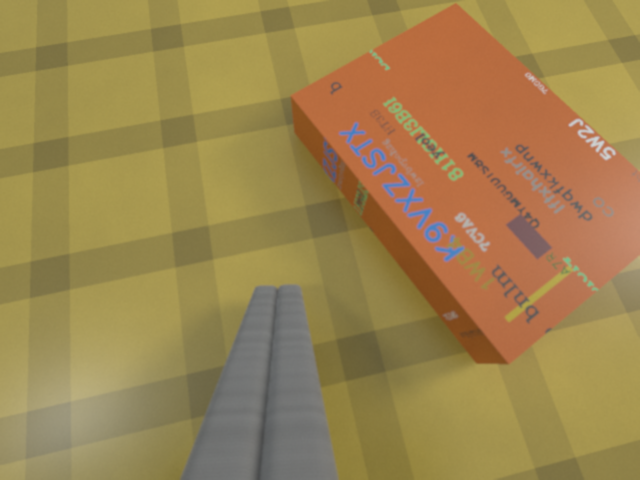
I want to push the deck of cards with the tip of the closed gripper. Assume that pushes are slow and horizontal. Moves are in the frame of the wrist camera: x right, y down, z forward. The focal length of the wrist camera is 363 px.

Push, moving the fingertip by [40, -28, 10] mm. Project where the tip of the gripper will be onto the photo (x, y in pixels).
[413, 199]

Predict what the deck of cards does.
It slides along with almost no turn.
